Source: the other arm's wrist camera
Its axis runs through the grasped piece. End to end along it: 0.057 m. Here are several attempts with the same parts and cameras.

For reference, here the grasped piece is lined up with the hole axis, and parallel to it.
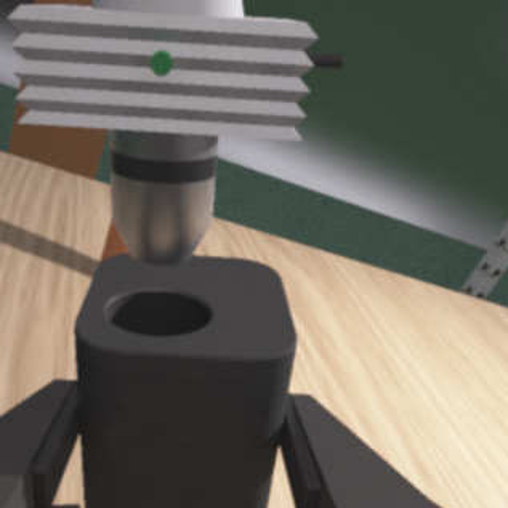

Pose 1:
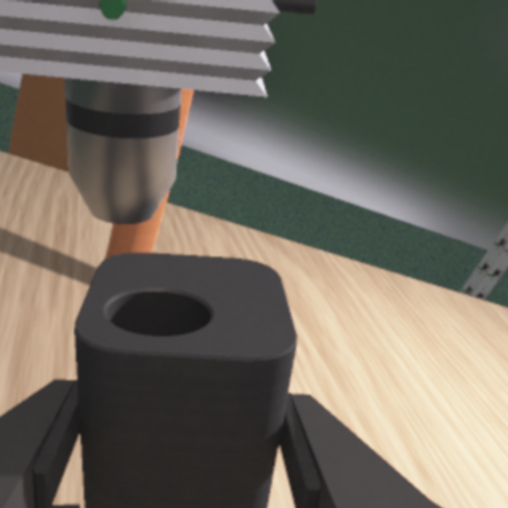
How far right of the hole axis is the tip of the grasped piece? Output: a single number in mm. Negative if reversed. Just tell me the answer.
-5.7
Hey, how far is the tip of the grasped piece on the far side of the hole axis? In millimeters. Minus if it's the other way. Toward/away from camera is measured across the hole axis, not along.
-0.3
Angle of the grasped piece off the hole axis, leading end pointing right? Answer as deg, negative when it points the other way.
-1
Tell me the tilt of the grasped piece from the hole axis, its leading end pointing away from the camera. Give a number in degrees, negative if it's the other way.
6
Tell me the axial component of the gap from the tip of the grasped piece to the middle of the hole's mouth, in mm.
15.8 mm

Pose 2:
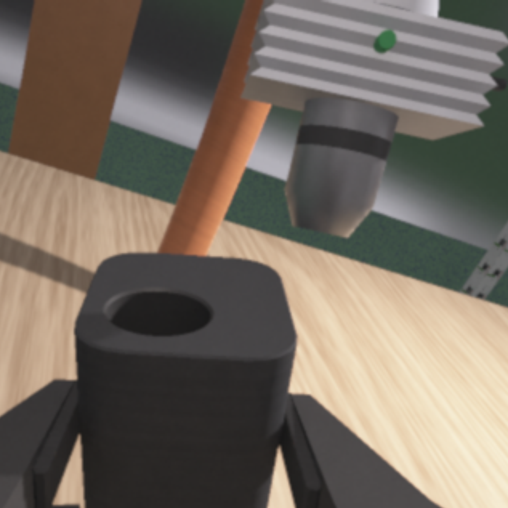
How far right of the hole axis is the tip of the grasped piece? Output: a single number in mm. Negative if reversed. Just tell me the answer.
24.7
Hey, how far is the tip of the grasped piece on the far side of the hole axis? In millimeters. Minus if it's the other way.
13.8
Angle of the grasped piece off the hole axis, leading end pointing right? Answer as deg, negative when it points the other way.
-6
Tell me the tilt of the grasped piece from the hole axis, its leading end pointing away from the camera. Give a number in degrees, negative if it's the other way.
-17
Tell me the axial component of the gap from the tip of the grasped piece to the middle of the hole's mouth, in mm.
10.7 mm

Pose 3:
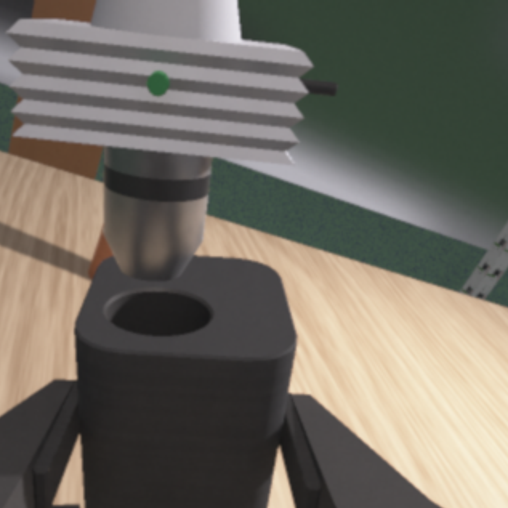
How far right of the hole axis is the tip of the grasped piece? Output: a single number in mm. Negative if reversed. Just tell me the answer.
-1.4
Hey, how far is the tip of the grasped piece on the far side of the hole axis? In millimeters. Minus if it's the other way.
-1.0
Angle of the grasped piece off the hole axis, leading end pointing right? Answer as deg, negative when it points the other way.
-2
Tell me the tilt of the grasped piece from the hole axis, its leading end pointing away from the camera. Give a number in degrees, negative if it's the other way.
-1
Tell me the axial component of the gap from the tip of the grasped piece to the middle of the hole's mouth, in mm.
7.3 mm

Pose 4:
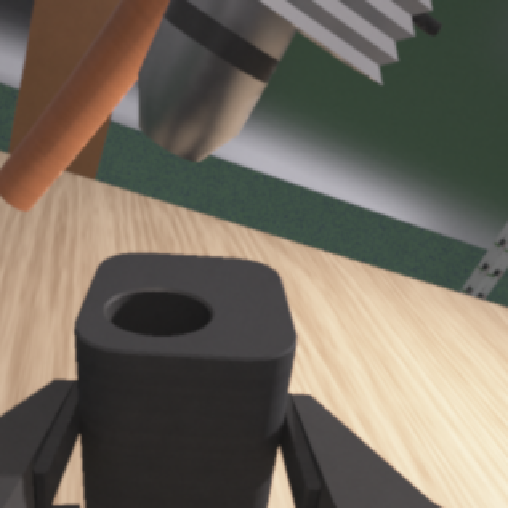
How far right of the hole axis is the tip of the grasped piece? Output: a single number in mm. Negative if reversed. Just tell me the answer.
0.8
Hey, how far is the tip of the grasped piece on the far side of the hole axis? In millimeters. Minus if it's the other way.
-2.2
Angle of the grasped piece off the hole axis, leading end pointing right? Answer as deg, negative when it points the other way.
-26
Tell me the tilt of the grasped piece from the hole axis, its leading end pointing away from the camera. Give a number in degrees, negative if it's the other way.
3
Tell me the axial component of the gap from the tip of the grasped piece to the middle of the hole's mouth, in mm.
25.8 mm
